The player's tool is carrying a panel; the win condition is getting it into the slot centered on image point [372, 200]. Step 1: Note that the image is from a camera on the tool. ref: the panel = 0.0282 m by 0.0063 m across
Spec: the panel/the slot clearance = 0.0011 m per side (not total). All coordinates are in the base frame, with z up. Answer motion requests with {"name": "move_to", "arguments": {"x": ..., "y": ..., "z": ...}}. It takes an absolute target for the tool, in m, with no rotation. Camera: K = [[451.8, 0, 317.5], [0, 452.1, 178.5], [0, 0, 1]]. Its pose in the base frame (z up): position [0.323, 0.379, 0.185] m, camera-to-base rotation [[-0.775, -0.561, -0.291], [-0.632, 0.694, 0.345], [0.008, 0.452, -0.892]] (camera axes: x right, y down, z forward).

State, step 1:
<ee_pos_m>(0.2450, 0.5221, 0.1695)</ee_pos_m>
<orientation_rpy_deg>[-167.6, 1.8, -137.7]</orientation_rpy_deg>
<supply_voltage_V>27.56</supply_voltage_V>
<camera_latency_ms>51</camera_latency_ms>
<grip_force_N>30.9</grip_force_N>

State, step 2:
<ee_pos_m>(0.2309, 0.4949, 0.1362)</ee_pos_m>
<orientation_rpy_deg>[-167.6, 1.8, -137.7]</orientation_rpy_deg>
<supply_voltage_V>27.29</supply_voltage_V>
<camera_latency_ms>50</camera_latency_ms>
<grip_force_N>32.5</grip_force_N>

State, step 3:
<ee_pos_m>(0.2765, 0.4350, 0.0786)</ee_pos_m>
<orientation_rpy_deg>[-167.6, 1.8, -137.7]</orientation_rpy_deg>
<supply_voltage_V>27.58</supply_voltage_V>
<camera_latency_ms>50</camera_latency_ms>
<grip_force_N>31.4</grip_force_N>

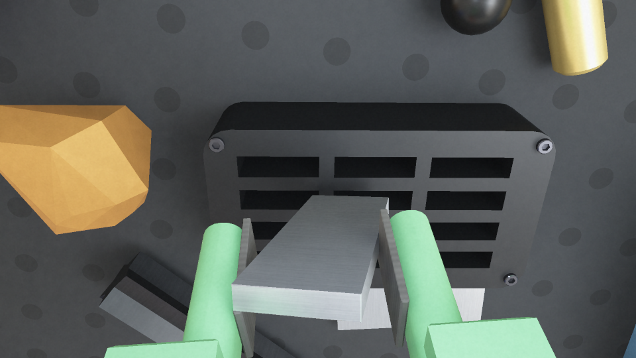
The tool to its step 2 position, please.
{"name": "move_to", "arguments": {"x": 0.2309, "y": 0.4949, "z": 0.1362}}
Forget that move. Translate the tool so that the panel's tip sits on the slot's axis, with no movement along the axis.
{"name": "move_to", "arguments": {"x": 0.2677, "y": 0.4311, "z": 0.0786}}
